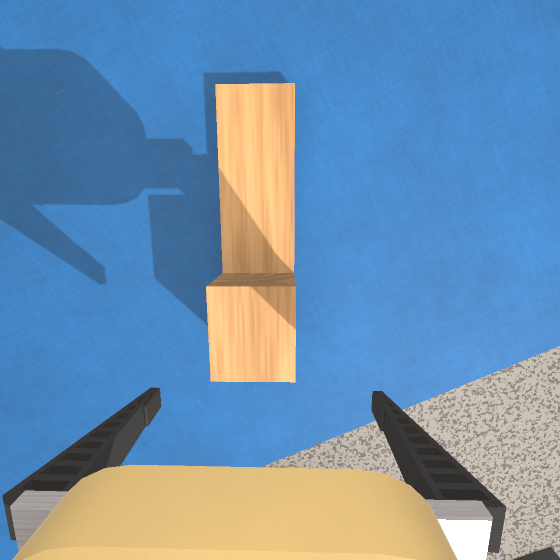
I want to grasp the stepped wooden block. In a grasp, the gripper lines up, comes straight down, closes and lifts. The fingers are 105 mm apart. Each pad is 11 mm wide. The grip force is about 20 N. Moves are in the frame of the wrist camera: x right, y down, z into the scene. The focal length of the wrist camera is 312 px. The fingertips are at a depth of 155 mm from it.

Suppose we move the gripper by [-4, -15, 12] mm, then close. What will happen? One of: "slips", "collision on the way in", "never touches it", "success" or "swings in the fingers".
success

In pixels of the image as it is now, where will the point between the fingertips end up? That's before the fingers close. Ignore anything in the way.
[260, 362]

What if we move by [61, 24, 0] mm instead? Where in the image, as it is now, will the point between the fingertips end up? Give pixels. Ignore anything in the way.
[388, 447]

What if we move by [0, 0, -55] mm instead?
[257, 463]

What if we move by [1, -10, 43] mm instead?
[270, 357]
